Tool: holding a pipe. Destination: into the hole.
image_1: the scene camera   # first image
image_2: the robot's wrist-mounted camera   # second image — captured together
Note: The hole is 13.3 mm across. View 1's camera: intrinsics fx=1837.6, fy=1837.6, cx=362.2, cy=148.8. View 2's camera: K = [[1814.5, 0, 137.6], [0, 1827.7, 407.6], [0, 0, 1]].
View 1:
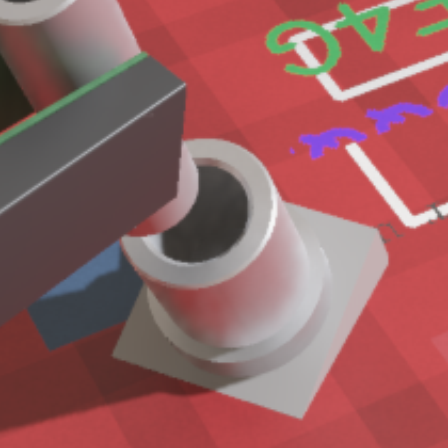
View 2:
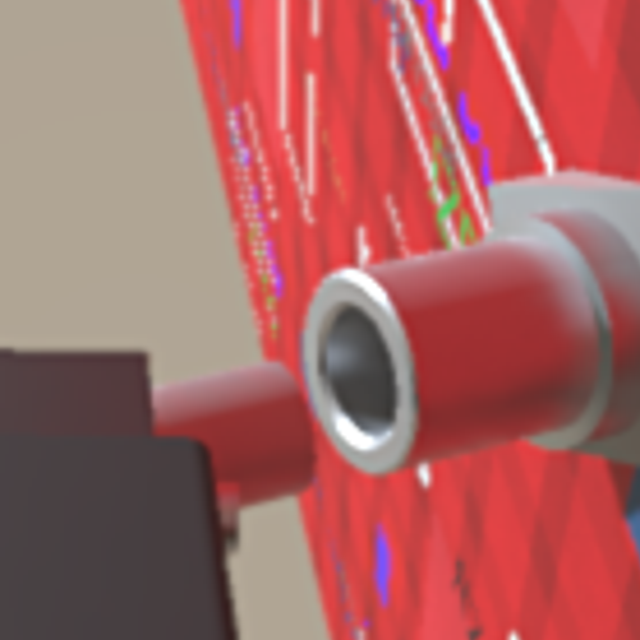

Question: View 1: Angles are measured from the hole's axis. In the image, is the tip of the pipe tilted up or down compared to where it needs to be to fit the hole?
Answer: down
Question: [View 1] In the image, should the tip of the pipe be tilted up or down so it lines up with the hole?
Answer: up
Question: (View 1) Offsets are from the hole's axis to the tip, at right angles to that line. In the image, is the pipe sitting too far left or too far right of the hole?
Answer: Left
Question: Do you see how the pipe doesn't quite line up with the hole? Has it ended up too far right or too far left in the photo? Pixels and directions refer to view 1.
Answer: It's ended up too far left.
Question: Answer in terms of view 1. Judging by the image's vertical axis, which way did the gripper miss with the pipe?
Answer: Down
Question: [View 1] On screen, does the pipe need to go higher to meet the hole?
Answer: Yes
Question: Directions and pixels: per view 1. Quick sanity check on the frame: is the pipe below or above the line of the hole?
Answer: Below
